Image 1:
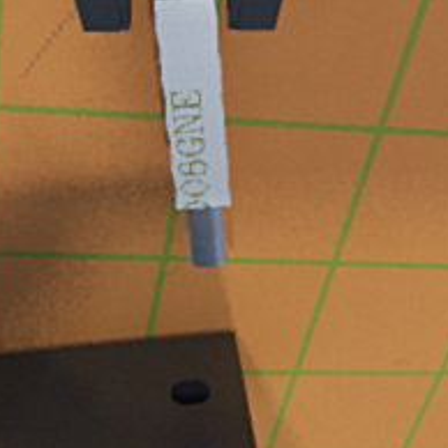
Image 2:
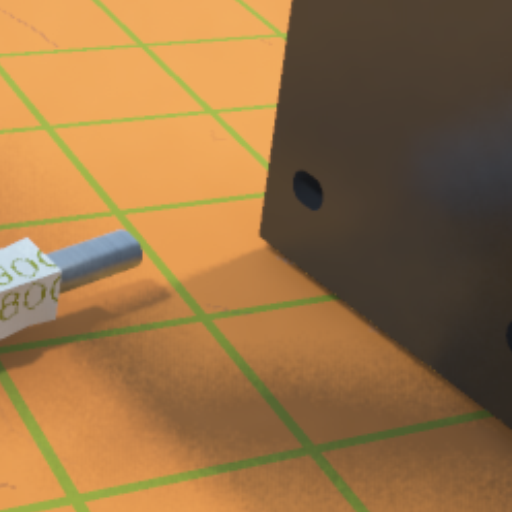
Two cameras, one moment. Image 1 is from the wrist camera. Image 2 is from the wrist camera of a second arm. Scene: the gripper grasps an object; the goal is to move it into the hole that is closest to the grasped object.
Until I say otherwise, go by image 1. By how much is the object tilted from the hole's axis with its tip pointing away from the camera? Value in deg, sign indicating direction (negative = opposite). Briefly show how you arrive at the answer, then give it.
Tip at (209, 258)
30 mm back along its center line: (194, 105)
If it were straight, that would be at (211, 109)
The difference has a component of 5.2 px farther from the camera
At about 4.28 px/mm, that's 5.2 / 4.28 = 1.2 mm
Its rear end leans asin(1.2 / 30) = 2° that way, so its tip points closer to the camera
Answer: -2

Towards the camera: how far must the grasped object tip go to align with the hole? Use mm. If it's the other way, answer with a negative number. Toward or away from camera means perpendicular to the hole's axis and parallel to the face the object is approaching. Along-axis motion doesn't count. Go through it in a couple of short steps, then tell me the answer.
Image 1: tip at (209, 258), hole at (190, 392)
Image 2: tip at (129, 247), hole at (307, 190)
Let g be the gap along the axis, d the offset away from image 1's camera, and s the offset to the right in image 1
s ≈ 2.9 mm
In image 1 it looks 20.1 mm out along the axis: 0.59 g + 0.81 d - 0.01 s = 20.1
In image 2 it looks 2.1 mm across the axis (down is positive): 0.76 d - 0.65 s = 2.1
Solving: g = 26.9 mm, d = 5.2 mm
Answer: 5.2

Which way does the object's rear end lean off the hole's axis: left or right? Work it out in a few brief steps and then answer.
Tip at (209, 258)
30 mm back along its center line: (194, 105)
If it were straight, that would be at (211, 109)
The difference has a component of 16.5 px left
At about 7.07 px/mm, that's 16.5 / 7.07 = 2.3 mm
Its rear end leans asin(2.3 / 30) = 4° that way, so its tip points right
Answer: Left

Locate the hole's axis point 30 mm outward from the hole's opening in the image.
(190, 270)

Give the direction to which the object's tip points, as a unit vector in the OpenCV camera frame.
[0.07, 0.84, 0.53]

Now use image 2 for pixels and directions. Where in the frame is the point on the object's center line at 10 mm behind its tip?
(68, 268)

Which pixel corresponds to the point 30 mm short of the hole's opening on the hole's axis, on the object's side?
(129, 231)

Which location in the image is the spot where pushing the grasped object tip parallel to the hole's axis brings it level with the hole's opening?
(287, 209)

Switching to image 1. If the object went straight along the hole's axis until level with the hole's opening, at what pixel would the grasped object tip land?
(207, 366)
